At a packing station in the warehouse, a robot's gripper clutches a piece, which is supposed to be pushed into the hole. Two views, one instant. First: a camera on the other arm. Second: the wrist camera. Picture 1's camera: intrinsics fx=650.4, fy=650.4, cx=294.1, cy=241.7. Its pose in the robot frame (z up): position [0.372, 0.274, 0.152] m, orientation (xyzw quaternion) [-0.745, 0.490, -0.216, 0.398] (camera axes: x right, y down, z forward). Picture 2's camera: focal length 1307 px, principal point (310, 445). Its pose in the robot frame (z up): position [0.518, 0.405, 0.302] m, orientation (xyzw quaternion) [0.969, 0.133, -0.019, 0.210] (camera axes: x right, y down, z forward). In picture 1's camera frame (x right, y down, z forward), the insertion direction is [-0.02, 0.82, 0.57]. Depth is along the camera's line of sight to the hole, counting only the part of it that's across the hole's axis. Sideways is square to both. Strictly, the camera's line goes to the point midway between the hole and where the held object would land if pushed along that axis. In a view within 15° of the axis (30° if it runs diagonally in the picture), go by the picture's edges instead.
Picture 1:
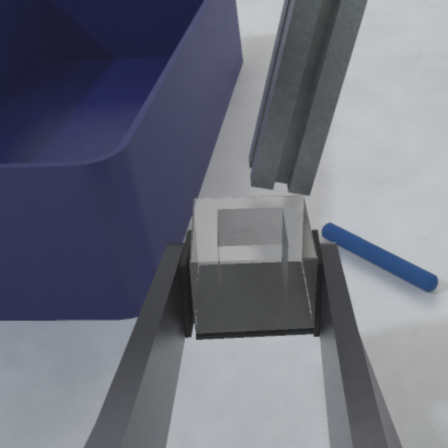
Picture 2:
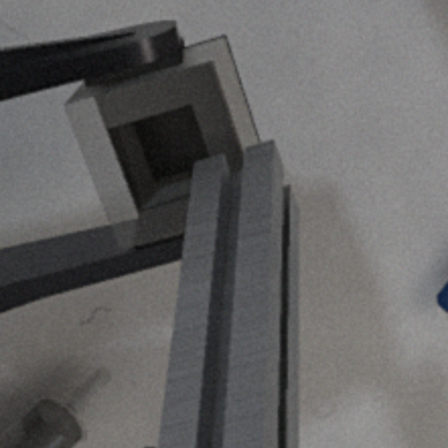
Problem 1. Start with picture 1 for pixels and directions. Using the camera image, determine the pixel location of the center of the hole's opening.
(251, 226)
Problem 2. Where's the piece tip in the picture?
(278, 176)
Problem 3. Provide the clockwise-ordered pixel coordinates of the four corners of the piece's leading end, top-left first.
(248, 157), (303, 167), (309, 195), (251, 186)
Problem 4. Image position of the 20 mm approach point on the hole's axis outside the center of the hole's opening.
(250, 151)
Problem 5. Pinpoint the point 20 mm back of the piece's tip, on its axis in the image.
(296, 104)
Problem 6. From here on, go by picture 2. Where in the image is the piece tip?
(247, 186)
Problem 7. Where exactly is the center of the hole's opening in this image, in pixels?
(164, 159)
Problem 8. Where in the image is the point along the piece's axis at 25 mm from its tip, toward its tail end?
(242, 261)
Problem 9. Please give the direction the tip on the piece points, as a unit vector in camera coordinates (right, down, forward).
[0.00, -0.65, 0.76]
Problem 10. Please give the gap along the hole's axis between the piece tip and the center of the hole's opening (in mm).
5.7
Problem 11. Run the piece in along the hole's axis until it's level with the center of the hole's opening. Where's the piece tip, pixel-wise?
(250, 177)
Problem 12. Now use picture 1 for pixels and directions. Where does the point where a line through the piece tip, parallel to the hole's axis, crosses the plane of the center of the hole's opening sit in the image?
(278, 195)
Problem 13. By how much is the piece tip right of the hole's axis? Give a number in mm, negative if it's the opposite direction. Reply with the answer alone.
+6.7
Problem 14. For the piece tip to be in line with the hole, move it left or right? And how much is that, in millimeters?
6.7 mm left
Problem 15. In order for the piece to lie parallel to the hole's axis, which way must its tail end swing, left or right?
left
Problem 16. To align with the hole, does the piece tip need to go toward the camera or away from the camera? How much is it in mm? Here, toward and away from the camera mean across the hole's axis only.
14.7 mm toward
